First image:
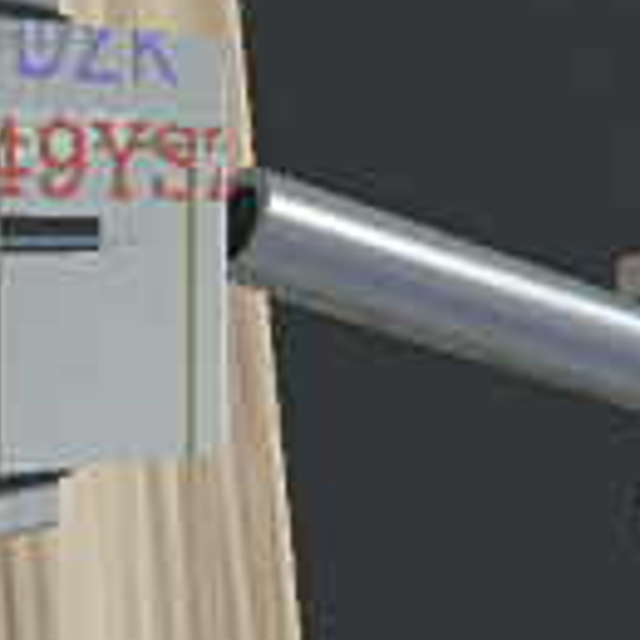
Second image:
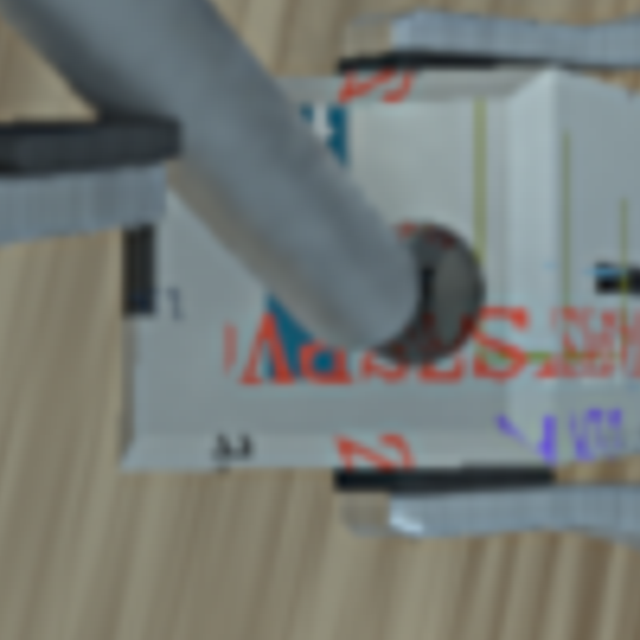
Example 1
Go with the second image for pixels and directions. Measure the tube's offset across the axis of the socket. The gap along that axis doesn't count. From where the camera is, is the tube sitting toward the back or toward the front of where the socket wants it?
back
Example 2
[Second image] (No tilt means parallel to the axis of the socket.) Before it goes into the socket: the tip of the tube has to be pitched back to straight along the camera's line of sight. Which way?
Toward the lens
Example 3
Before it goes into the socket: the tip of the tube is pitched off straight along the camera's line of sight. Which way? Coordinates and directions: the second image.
Away from the lens
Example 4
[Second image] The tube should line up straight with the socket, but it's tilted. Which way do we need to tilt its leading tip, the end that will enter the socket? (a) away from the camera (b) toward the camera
b
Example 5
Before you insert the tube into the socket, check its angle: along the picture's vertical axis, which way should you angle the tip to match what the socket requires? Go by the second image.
Up
